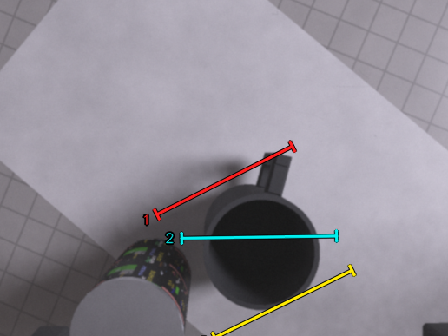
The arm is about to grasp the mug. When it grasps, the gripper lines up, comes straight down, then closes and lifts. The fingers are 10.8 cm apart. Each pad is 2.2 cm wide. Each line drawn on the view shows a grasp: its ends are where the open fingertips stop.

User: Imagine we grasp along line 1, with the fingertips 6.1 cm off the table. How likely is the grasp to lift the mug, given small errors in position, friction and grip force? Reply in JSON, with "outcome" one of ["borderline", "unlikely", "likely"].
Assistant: {"outcome": "likely"}
